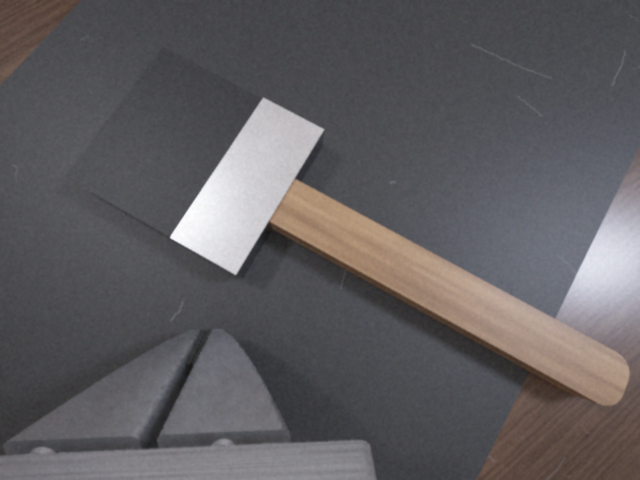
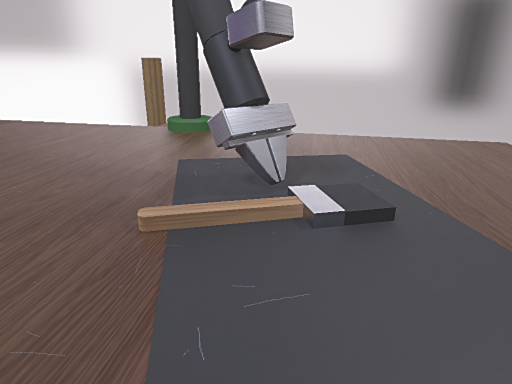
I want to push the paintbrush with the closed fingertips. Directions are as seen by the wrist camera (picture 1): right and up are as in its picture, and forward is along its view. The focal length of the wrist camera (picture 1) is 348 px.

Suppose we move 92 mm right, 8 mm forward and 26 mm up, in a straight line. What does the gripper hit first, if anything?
The paintbrush

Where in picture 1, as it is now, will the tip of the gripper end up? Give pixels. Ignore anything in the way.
(475, 260)

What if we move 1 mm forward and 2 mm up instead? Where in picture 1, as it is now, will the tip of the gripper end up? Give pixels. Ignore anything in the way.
(209, 332)

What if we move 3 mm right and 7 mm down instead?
(216, 362)

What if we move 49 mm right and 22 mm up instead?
(355, 273)

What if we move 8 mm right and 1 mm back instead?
(231, 341)

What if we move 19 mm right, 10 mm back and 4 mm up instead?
(260, 337)
